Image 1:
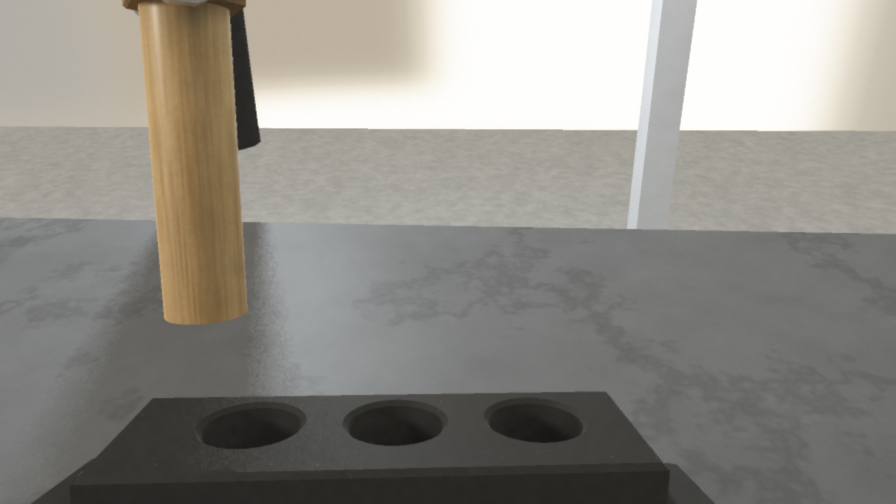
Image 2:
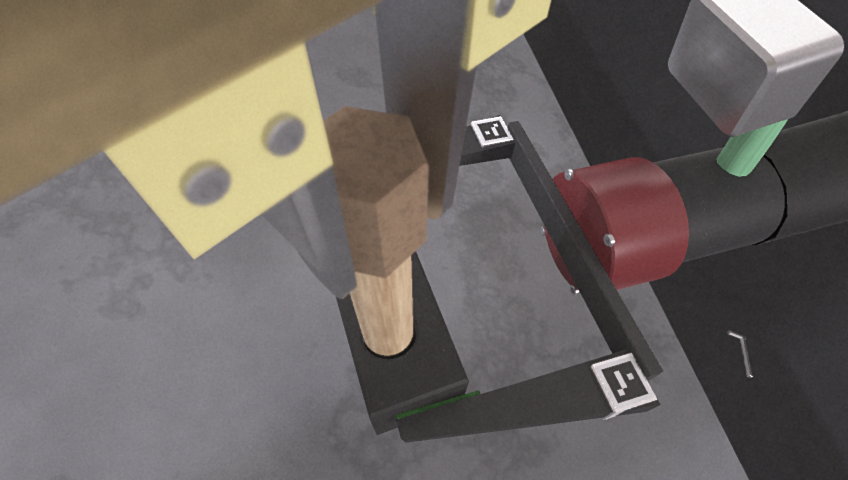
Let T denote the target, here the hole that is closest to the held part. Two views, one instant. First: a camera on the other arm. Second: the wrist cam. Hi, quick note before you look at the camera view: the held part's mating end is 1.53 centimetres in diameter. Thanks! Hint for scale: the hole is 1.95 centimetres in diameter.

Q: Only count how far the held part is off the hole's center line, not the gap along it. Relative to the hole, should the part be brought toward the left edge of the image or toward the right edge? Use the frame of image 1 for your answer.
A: It should be brought toward the right edge.
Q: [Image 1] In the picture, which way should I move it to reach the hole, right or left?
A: right
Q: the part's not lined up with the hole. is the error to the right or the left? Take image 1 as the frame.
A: to the left
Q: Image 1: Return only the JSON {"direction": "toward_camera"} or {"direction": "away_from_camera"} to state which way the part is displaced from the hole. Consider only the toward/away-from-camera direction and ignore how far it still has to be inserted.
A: {"direction": "away_from_camera"}
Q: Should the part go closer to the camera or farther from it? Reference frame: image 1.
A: Closer
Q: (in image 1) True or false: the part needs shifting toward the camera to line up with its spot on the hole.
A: True
